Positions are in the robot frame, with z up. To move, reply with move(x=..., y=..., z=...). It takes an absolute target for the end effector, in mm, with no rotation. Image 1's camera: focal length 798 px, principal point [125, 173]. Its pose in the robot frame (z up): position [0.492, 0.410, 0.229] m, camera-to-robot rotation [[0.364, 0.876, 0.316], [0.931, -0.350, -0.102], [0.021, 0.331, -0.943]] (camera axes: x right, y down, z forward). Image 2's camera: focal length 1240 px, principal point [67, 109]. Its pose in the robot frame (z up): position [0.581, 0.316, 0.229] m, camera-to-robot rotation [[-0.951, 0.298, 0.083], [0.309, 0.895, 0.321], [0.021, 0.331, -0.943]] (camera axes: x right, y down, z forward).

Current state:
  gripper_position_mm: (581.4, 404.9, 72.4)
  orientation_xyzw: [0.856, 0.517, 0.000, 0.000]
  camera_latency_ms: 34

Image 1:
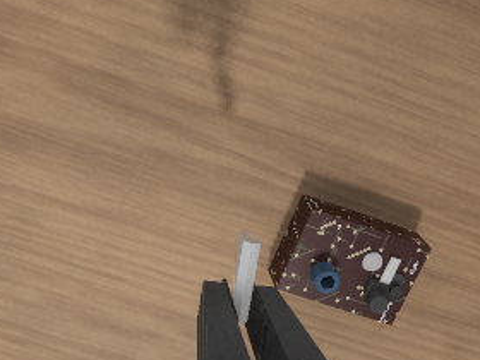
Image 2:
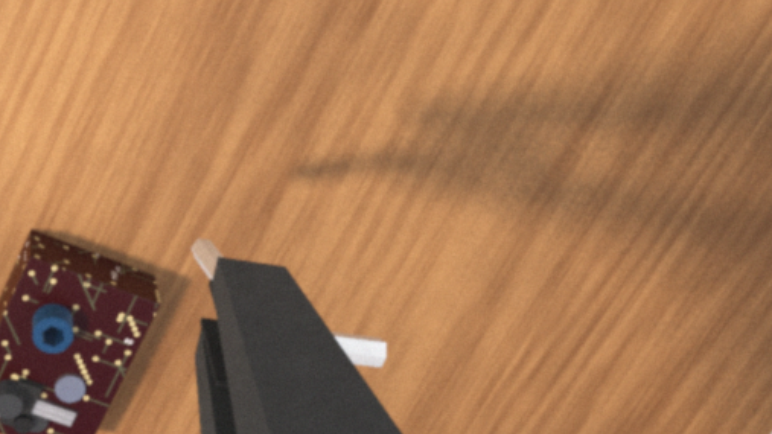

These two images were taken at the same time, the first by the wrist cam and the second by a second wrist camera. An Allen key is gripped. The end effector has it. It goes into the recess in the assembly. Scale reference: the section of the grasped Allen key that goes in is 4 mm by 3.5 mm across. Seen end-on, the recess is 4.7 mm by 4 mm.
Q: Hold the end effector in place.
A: move(x=581.4, y=404.9, z=72.4)
